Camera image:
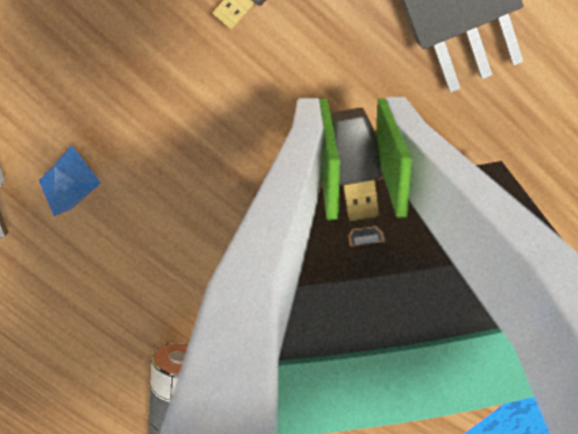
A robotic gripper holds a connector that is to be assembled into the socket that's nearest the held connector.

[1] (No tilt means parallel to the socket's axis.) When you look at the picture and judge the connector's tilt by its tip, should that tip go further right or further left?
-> The tip should go further left.

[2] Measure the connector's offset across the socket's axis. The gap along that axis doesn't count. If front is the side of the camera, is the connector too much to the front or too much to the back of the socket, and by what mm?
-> Too much to the back, 3.2 mm.

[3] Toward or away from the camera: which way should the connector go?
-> Toward the camera

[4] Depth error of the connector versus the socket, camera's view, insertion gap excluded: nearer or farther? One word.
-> farther
